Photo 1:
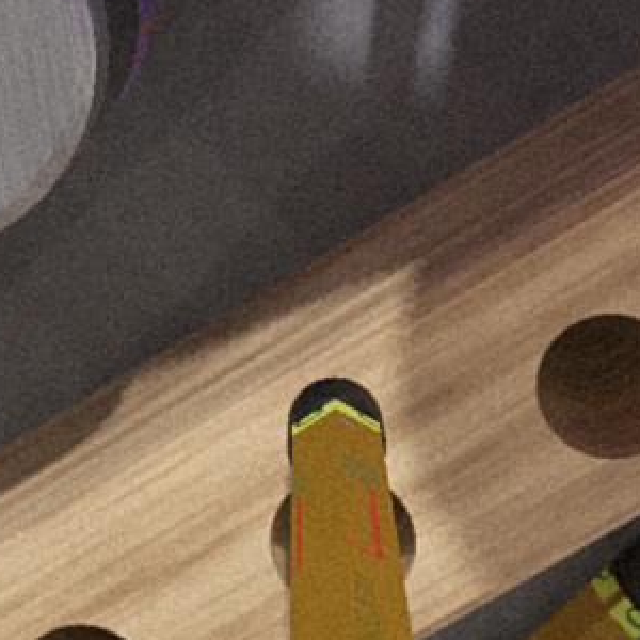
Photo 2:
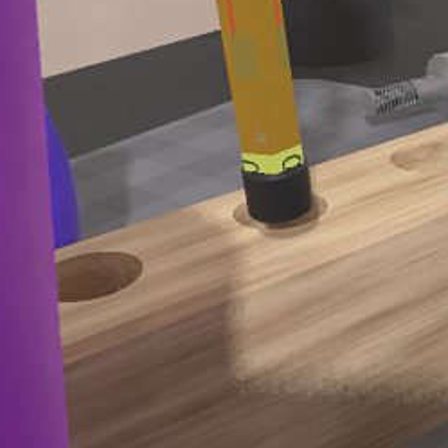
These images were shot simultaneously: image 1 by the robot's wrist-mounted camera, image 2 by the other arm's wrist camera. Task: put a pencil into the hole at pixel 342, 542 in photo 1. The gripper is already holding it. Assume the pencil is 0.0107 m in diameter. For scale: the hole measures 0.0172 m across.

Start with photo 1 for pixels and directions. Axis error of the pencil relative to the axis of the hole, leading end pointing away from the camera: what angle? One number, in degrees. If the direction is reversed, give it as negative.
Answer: 4
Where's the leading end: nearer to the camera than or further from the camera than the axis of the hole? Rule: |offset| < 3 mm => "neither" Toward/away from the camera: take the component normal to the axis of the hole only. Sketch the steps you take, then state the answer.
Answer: Photo 1: leading end at (334, 421), hole at (342, 542)
Photo 2: leading end at (281, 211), hole at (280, 209)
Let g be the gap along the axis, d the offset away from photo 1's camera, and s the offset to the right in photo 1
s ≈ -1.5 mm
In photo 1 it looks -12.6 mm out along the axis: 0.43 g + 0.9 d + 0.01 s = -12.6
In photo 2 it looks -0.5 mm out along the axis: 0.92 g + 0.39 d + 0.03 s = -0.5
Solving: g = 6.8 mm, d = -17.2 mm
=> nearer
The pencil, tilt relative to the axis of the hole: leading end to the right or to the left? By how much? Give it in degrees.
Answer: 2° left
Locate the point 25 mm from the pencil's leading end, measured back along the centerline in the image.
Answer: (340, 502)
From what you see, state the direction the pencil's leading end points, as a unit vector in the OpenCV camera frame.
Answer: [0.01, 0.00, 1.00]
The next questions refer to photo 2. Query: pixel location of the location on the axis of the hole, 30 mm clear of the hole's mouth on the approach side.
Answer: (263, 49)
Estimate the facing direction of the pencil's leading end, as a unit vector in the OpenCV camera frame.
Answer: [0.10, 0.91, 0.40]
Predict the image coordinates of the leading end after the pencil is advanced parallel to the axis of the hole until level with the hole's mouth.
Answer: (285, 250)
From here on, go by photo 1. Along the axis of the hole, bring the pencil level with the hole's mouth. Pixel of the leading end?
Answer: (336, 398)
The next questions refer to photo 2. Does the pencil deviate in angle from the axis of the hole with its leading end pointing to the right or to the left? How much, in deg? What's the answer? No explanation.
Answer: 3° right
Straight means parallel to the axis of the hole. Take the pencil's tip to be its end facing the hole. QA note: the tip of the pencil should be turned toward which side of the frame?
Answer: Left
